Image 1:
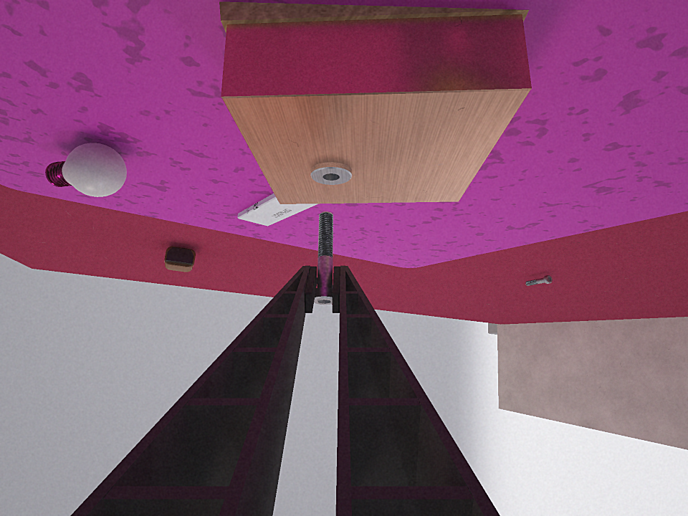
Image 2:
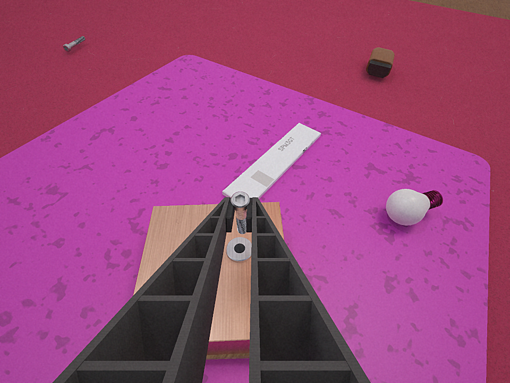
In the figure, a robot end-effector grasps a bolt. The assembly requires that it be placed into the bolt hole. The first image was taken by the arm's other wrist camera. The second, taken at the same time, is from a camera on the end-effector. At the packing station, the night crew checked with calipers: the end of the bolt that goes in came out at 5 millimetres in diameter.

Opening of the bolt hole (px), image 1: (331, 177)
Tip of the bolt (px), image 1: (326, 215)
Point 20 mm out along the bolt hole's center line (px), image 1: (330, 233)
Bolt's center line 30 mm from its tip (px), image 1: (324, 300)
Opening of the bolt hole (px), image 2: (239, 248)
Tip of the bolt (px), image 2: (242, 229)
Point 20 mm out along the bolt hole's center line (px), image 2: (238, 225)
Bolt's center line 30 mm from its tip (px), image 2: (240, 199)
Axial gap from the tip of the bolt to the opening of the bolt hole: 13 mm
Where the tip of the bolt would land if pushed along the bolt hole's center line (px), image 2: (243, 243)
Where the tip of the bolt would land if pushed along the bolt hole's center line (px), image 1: (326, 180)
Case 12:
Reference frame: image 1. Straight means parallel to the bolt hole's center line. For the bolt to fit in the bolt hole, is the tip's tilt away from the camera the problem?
Yes
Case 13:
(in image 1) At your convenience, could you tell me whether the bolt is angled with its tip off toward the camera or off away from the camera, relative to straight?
Away
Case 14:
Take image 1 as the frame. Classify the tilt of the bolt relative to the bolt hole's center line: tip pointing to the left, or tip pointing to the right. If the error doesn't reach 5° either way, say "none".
none
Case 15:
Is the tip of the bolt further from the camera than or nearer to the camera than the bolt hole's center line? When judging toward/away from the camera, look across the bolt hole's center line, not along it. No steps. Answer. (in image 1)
Further
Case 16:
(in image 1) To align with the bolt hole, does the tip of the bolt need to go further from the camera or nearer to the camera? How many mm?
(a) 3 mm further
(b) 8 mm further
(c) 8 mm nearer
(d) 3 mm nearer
d
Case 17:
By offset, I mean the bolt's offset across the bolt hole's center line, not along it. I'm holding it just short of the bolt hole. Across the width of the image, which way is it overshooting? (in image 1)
To the left.
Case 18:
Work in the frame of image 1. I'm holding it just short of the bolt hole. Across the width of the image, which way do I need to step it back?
To the right.
